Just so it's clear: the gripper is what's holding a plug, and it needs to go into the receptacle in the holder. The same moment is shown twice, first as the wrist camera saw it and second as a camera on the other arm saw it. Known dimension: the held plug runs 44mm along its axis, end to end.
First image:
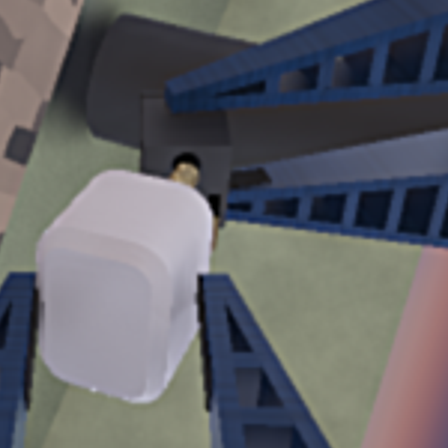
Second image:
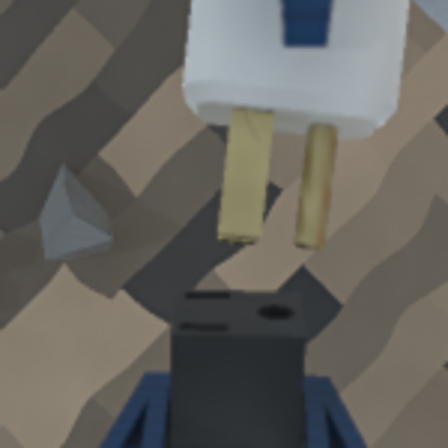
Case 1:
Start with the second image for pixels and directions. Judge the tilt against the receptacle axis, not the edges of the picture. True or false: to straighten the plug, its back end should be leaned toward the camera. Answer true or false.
true
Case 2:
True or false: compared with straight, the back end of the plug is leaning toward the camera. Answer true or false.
false
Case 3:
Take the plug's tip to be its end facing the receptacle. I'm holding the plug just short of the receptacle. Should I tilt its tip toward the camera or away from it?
Away from the camera.
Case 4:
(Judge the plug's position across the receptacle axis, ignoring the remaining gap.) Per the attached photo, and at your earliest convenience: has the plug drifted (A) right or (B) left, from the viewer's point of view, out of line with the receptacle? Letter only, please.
A
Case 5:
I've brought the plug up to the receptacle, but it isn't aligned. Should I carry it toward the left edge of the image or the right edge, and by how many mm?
The left edge, 4.8 mm
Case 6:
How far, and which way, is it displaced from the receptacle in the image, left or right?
4.8 mm right
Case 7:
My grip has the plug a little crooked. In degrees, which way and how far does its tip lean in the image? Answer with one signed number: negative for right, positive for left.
5°
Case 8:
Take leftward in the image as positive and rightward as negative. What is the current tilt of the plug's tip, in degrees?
5°
